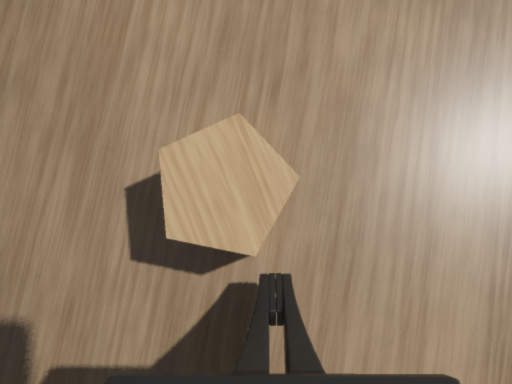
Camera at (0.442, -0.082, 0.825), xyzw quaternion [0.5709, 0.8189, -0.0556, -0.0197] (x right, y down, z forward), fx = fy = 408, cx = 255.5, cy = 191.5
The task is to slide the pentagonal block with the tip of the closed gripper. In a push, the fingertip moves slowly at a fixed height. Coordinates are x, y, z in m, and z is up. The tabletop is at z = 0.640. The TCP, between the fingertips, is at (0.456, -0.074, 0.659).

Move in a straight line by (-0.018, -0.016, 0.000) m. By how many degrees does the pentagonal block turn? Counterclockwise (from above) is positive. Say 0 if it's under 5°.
0

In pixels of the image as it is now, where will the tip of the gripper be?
(253, 223)
